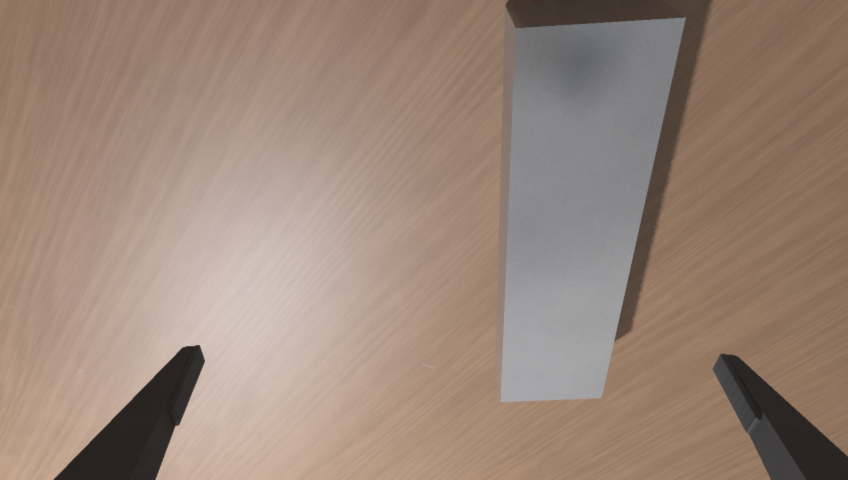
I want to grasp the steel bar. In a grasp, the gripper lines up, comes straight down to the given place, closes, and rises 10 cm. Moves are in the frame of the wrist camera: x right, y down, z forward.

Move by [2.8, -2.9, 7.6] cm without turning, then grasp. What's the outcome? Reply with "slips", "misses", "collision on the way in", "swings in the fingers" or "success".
success
